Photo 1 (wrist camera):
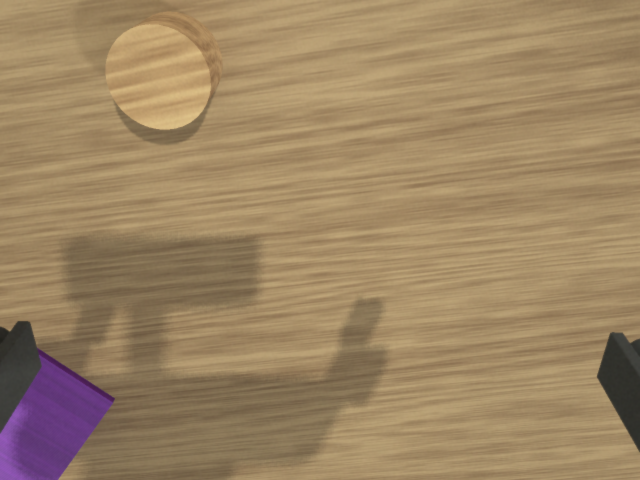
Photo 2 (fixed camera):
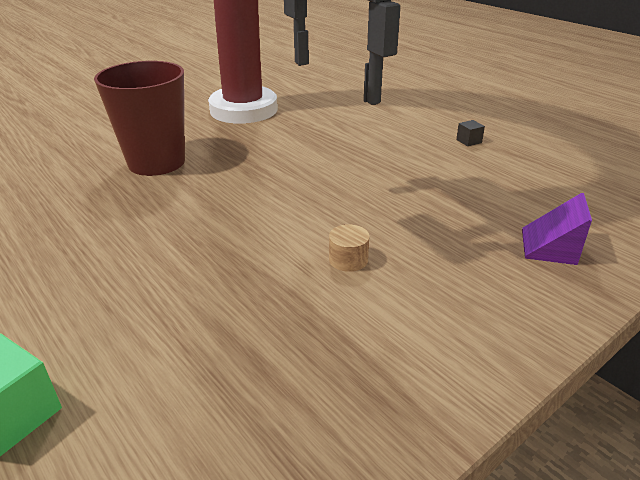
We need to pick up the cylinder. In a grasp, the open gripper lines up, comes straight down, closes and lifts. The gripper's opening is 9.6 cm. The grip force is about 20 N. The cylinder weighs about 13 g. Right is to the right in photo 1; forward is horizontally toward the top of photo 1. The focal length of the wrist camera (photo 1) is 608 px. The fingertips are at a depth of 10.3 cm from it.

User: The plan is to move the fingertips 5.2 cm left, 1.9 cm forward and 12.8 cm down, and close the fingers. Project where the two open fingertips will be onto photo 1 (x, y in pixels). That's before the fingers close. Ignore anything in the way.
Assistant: [30, 59] and [313, 64]

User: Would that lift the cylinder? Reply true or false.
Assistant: true
